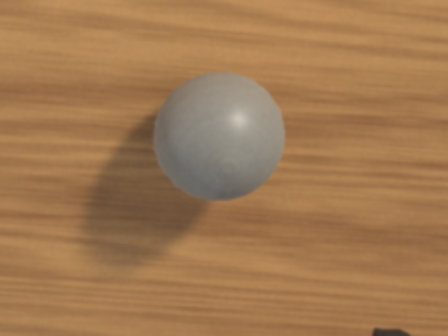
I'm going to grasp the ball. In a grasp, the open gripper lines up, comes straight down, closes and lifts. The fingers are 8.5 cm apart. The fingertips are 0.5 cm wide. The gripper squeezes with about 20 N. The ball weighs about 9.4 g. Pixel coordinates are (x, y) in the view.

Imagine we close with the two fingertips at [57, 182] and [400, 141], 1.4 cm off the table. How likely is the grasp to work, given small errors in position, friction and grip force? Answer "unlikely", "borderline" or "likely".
borderline
